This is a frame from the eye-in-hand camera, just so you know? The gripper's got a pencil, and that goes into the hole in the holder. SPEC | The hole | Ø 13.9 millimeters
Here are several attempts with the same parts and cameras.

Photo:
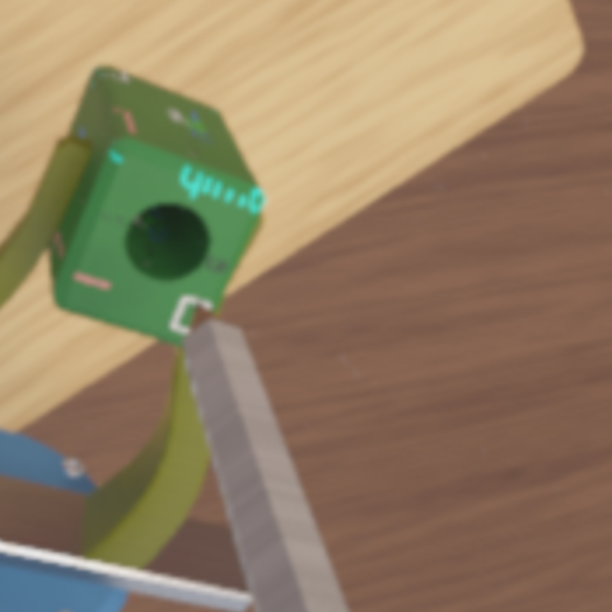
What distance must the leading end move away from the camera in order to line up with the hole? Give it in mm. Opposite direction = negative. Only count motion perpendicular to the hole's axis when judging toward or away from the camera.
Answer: 0.8
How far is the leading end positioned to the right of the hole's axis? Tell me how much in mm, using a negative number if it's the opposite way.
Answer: 1.5
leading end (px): (198,304)
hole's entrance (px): (168,242)
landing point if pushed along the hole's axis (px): (175,235)
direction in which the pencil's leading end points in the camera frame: [-0.30, -0.48, 0.83]

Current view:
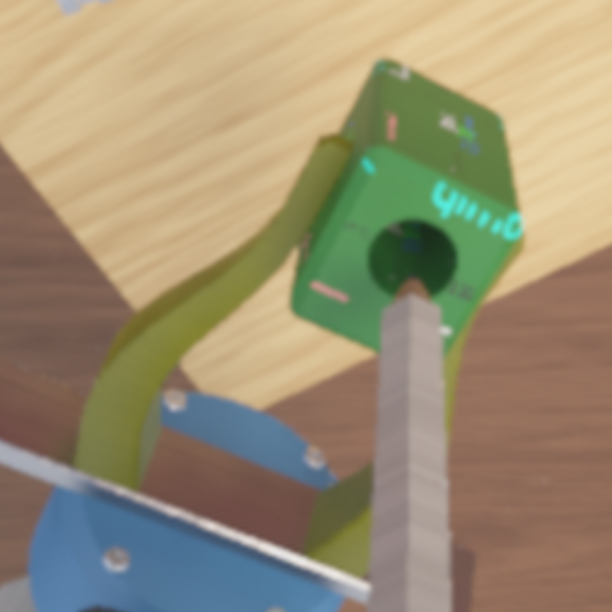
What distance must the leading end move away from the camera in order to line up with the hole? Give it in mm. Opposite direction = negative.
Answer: 0.0
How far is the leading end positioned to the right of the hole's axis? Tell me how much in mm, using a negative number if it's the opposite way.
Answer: 0.0
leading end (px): (412,277)
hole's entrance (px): (412,260)
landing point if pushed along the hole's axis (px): (412,260)
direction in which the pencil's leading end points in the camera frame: [-0.01, -0.52, 0.85]

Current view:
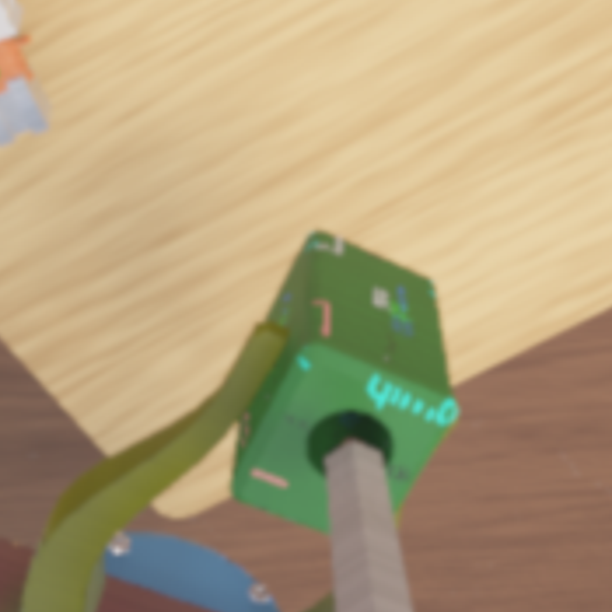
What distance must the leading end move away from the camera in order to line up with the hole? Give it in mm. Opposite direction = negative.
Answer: 1.6
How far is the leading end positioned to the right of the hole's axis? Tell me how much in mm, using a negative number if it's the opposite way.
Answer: 0.1
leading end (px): (350,440)
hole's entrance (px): (349,447)
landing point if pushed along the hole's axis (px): (350,439)
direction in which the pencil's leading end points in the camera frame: [-0.11, -0.27, 0.96]

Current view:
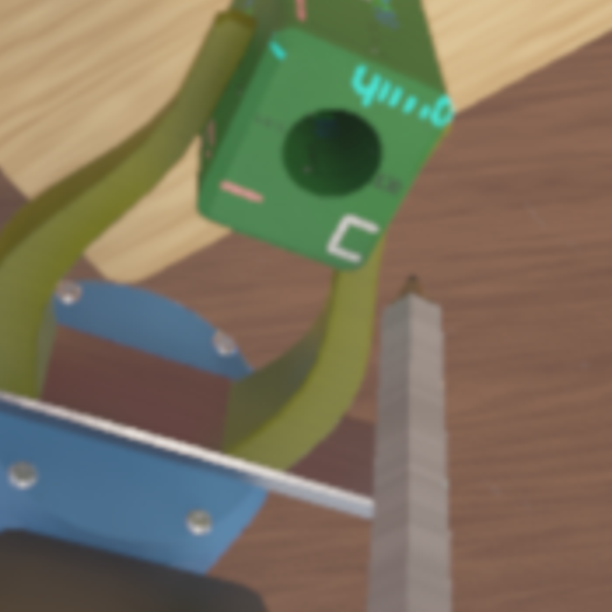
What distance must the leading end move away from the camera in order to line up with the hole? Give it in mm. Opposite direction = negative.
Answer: -21.6
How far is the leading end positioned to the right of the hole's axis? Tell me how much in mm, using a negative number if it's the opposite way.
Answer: 8.6
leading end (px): (412,277)
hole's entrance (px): (332,154)
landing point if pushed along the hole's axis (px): (411,273)
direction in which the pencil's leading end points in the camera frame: [-0.01, -0.52, 0.85]

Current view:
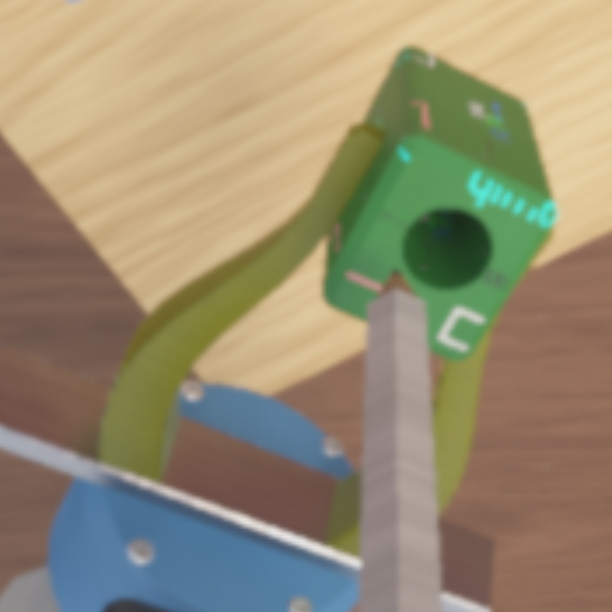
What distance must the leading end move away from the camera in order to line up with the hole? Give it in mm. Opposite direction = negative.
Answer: 0.0
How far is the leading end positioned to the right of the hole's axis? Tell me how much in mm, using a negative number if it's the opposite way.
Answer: -7.8
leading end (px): (396,270)
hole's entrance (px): (447,249)
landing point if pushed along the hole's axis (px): (396,252)
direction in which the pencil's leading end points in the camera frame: [-0.03, -0.53, 0.85]

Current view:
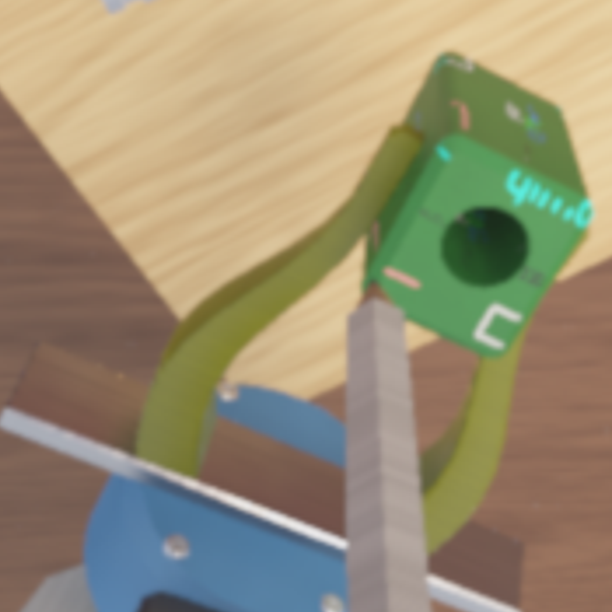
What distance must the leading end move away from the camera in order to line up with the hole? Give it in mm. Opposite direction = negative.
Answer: -0.6
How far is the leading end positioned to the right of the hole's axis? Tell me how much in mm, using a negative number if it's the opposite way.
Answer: -16.9
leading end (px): (373,281)
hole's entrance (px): (485,247)
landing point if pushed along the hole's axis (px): (375,253)
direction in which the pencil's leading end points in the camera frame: [-0.06, -0.51, 0.86]

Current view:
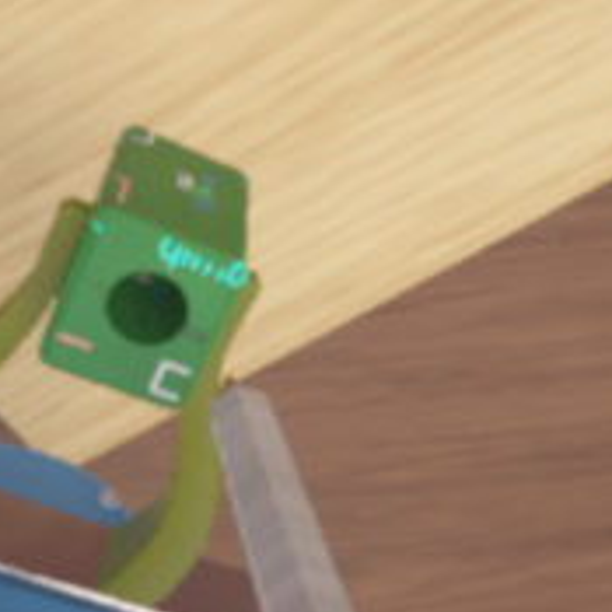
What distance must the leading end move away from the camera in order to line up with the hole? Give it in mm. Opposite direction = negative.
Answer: 3.3
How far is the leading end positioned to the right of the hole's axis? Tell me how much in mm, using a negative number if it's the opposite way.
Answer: 13.7
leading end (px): (227,377)
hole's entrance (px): (147,309)
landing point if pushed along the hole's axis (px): (232,303)
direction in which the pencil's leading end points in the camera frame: [-0.27, -0.37, 0.89]

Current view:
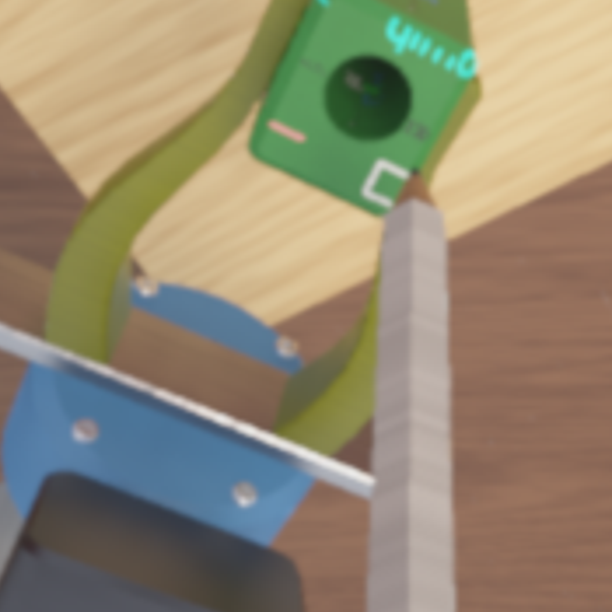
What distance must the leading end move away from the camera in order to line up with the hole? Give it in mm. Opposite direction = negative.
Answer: -2.2
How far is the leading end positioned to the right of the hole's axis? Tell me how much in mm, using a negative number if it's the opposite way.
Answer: 7.4
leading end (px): (415,169)
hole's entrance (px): (368,99)
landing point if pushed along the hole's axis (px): (415,115)
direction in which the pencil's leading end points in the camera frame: [-0.01, -0.67, 0.75]
